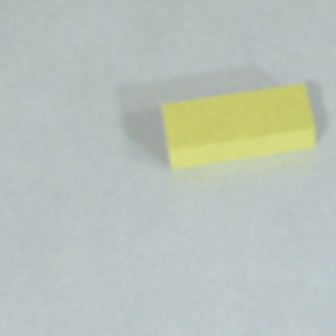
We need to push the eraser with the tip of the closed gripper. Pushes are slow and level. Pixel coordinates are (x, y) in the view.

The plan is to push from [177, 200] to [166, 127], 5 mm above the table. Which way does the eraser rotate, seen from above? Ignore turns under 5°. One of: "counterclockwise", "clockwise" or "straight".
clockwise

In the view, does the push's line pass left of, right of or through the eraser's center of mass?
Left of it

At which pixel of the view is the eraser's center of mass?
[238, 125]

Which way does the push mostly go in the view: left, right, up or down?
up
